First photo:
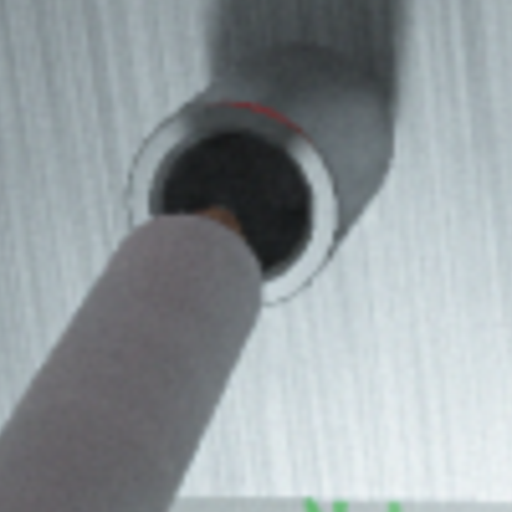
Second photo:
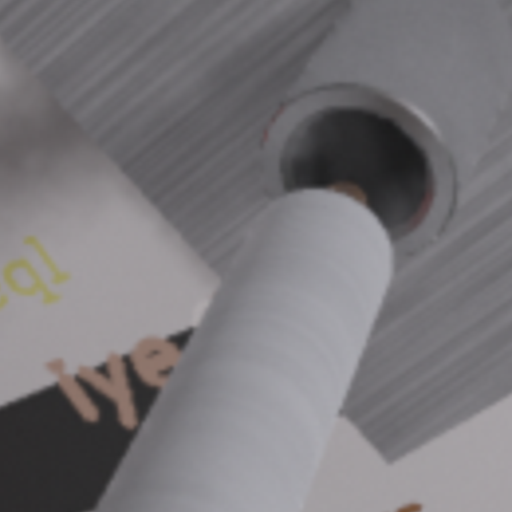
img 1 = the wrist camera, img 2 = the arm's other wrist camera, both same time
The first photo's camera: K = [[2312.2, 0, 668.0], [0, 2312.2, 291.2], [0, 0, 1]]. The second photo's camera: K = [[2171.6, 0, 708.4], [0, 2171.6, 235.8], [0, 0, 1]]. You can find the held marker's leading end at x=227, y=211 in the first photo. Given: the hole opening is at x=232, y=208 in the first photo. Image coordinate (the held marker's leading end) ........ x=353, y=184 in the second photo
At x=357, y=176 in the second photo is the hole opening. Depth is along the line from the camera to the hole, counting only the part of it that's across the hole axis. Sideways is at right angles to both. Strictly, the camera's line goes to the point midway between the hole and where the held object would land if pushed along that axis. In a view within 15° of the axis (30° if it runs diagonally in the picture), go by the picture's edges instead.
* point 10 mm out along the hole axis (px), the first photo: x=206, y=235
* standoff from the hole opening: 1.5 mm
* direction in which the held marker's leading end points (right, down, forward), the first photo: [0.03, -0.40, 0.91]
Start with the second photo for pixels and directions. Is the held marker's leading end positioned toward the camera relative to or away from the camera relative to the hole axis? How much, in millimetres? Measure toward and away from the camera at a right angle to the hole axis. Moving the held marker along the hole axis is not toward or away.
away, 0.1 mm
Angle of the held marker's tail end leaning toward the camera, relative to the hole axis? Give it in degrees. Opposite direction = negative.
7
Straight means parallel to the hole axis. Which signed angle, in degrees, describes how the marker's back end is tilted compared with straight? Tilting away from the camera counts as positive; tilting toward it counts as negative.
-7°
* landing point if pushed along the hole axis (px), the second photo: x=357, y=177
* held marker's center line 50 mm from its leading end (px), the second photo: x=243, y=420
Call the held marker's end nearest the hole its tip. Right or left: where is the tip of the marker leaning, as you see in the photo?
left
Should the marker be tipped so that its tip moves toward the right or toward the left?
Its tip should move toward the right.
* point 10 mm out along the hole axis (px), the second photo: x=331, y=223
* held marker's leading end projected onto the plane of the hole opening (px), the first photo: x=231, y=207
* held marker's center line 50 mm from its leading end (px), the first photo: x=93, y=456
